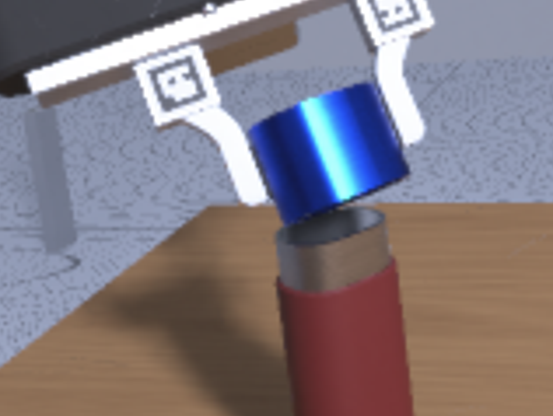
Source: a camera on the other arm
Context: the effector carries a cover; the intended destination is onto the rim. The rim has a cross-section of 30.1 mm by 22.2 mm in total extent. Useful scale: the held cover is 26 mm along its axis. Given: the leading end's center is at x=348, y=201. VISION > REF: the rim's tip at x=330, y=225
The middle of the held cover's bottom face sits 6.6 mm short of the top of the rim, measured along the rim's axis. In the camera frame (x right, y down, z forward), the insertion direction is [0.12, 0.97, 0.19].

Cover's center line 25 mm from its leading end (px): x=312, y=112
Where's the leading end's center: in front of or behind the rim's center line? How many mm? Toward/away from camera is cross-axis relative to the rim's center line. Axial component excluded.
Hard to tell from this view: probably between 6 mm in front and 6 mm behind. A closer look or another angle would help.
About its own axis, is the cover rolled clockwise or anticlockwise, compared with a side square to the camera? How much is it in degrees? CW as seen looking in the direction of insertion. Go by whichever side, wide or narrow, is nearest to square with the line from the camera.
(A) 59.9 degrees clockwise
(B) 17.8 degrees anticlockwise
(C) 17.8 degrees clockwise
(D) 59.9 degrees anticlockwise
B
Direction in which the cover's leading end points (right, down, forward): [0.37, 0.91, -0.16]
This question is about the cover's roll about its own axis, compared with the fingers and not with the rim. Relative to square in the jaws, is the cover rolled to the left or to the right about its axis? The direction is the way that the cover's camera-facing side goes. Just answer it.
Right
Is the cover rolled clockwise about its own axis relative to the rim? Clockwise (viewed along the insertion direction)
Yes
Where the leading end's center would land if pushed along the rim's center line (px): x=351, y=225
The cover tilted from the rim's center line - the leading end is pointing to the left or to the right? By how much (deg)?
Right, 14.9 degrees
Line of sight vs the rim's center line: 71.1 degrees
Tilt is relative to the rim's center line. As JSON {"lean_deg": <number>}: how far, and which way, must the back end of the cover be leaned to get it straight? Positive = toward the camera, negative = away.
{"lean_deg": 20.5}
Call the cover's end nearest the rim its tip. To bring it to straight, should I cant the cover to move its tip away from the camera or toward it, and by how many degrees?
Tip away from the camera, 20.5°
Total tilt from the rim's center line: 25.2 degrees
